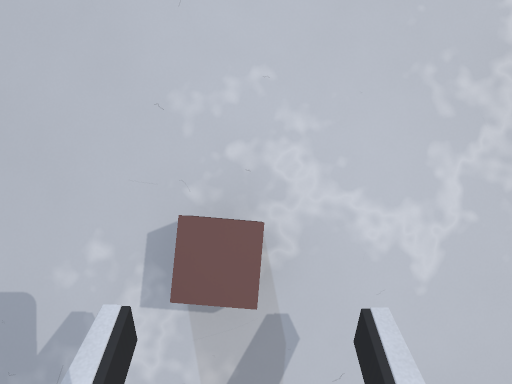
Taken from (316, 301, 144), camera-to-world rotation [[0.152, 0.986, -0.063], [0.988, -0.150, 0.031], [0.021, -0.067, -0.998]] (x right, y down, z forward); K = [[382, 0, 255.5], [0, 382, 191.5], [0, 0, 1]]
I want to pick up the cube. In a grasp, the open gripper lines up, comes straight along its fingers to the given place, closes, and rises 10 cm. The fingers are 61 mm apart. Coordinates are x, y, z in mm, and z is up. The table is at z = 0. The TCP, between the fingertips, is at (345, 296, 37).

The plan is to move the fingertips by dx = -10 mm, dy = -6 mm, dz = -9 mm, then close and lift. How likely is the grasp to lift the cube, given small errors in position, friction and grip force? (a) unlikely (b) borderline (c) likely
b
